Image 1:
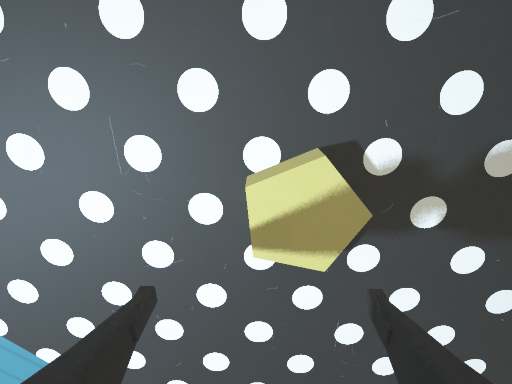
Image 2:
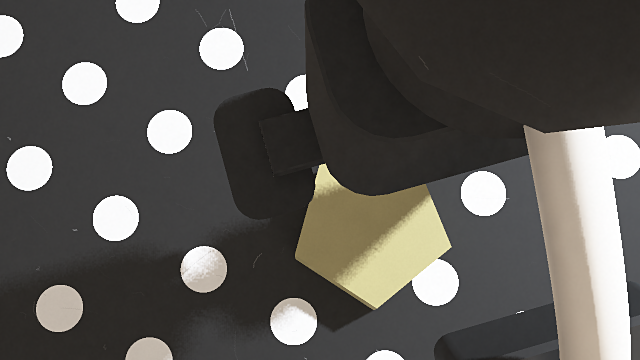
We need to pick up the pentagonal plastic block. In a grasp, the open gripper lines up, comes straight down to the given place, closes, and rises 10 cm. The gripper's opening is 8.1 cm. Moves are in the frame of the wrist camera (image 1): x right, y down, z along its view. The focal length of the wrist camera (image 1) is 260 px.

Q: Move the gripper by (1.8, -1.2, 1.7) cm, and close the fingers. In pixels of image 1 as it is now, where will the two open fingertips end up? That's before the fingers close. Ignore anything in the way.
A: (209, 253) and (387, 255)

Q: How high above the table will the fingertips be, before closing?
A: 2.5 cm

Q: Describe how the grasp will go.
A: The fingers miss it, and close on air.

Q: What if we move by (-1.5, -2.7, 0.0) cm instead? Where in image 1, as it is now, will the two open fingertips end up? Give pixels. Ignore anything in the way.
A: (117, 225) and (324, 226)
